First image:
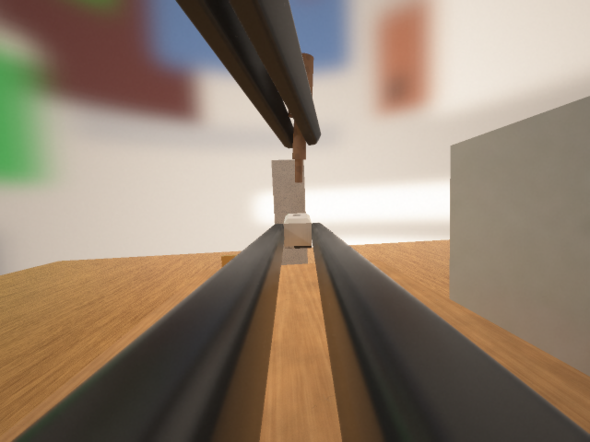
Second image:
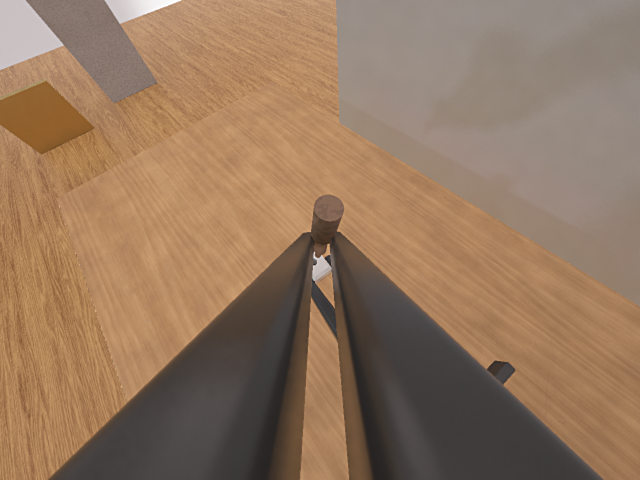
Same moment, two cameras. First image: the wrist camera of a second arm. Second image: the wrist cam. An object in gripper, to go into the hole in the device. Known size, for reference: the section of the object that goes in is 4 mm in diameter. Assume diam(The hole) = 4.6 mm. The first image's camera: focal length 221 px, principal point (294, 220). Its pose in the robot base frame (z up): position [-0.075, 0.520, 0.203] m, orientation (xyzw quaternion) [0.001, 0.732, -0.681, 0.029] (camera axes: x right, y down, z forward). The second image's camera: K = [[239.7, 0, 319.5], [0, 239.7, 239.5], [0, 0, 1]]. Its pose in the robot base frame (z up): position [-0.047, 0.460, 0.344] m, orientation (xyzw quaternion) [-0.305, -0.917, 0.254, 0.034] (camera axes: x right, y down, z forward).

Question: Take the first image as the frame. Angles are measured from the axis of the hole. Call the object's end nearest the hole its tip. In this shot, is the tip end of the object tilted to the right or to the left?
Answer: It's tilted to the left.

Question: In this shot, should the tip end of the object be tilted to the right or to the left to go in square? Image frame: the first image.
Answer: It should be tilted to the right.

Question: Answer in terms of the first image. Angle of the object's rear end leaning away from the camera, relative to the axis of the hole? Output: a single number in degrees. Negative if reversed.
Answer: -1

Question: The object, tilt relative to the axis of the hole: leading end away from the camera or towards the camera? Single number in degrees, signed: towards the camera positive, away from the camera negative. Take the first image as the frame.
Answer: -1

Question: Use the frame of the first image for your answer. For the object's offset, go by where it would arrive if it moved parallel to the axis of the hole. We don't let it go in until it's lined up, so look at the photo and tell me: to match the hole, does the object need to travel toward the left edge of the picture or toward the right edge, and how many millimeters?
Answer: Toward the left edge, 1.5 mm

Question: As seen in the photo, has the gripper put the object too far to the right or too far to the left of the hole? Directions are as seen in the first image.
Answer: It has put it too far to the right.

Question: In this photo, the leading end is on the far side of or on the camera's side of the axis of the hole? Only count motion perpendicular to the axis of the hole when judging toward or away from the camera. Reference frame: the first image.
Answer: Camera's side

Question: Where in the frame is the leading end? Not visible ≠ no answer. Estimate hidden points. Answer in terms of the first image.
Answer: (298, 182)

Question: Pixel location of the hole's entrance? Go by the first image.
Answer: (296, 215)

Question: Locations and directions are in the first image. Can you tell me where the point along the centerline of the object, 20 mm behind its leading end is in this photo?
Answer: (299, 142)

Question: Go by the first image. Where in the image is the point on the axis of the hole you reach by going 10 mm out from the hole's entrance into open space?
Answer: (296, 197)

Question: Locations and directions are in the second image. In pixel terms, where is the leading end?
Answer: (317, 254)

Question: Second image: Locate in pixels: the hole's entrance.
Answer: (313, 262)

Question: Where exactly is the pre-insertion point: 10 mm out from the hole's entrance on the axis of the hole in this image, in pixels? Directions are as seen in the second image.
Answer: (313, 257)

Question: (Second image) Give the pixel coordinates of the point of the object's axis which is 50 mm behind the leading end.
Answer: (327, 216)

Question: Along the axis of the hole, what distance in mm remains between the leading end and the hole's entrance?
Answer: 18.3 mm

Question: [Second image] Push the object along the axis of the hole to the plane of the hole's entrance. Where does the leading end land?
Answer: (317, 263)

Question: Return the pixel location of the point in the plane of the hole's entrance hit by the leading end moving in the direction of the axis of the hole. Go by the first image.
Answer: (299, 215)
